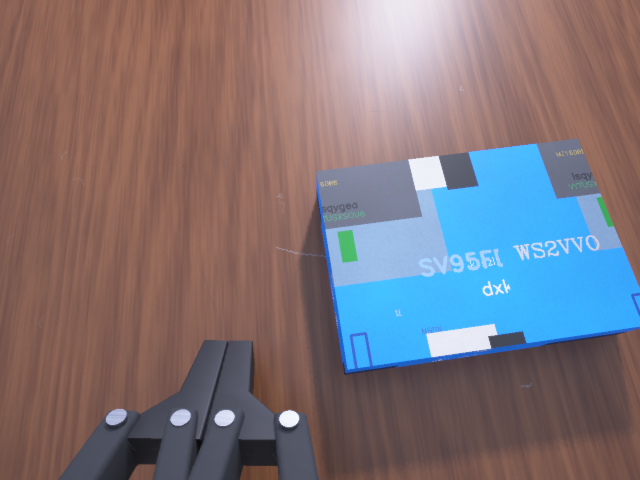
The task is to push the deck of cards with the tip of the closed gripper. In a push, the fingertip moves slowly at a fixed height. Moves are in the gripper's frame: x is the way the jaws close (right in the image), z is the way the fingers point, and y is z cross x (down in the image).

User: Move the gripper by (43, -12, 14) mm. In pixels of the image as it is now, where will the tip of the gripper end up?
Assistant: (373, 293)

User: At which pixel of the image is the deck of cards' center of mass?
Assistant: (465, 252)

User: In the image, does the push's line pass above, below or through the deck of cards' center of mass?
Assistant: Through it

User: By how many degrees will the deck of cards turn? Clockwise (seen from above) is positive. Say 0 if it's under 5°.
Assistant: 0

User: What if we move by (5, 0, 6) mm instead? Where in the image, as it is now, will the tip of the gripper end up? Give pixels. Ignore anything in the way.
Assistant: (250, 338)
